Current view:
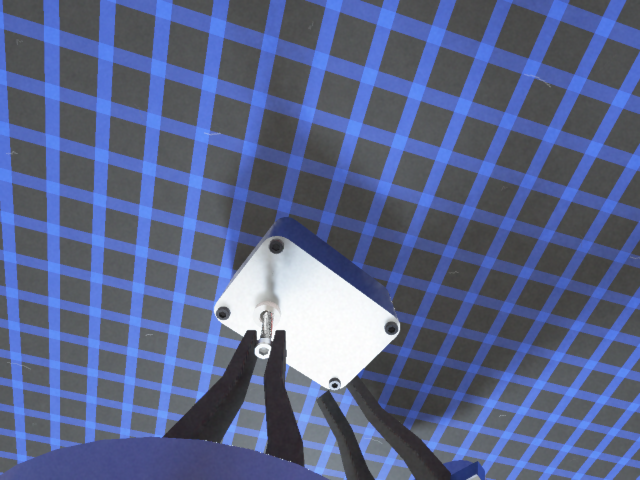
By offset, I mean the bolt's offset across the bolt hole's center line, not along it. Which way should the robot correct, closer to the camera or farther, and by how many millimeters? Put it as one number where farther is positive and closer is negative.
+1.4 mm
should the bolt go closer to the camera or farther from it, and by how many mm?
farther from the camera, 1.4 mm
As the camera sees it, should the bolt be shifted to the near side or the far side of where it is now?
the far side
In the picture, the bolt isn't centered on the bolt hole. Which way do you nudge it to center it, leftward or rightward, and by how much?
Leftward, 1.1 mm
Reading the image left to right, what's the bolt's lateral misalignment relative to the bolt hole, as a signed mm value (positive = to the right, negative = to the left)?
+1.1 mm
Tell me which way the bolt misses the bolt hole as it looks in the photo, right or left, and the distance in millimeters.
Right, 1.1 millimeters
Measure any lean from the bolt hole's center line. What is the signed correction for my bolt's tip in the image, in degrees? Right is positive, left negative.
5°
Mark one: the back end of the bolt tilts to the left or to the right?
right
